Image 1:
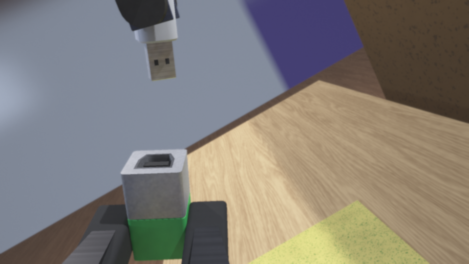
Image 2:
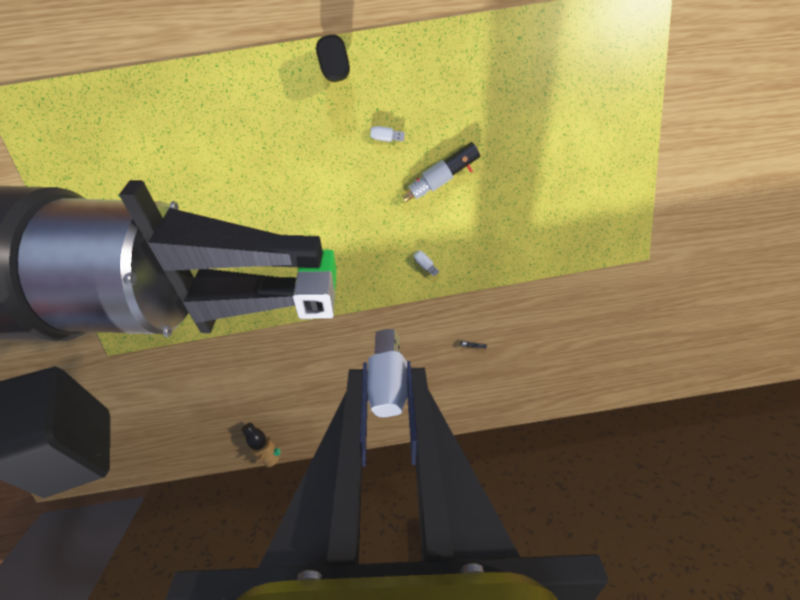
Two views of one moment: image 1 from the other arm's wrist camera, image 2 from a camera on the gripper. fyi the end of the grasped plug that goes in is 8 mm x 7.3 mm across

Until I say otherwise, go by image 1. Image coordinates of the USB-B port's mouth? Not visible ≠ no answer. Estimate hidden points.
[155, 160]
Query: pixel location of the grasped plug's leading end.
[161, 77]
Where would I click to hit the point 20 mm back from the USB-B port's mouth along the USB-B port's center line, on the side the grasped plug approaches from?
[147, 86]
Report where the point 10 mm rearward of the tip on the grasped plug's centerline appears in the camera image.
[157, 46]
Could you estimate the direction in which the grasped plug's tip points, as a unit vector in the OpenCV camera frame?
[0.05, 0.92, 0.38]
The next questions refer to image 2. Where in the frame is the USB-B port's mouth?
[313, 306]
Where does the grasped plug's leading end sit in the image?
[388, 334]
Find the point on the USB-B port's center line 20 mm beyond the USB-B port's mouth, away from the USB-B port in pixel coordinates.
[308, 347]
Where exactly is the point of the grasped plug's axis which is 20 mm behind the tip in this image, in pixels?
[387, 379]
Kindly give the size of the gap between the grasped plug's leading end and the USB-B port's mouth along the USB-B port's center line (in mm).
16
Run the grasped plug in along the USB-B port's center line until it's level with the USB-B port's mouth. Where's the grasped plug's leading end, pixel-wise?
[387, 302]
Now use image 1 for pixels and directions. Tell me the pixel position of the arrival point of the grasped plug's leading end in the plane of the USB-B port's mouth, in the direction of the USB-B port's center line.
[166, 123]
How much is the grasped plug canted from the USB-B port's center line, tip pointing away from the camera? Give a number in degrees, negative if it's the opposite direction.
2
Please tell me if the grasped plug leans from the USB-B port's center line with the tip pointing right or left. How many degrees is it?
2° right
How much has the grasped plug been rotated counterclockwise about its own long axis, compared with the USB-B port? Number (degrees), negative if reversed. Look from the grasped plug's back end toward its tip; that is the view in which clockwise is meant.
22
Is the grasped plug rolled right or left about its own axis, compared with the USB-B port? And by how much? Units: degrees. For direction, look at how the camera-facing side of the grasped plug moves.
22° right
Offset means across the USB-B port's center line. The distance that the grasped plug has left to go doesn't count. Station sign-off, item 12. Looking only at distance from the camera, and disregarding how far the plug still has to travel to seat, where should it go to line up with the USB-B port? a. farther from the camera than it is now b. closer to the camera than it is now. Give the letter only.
b
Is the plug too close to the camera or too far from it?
Too far
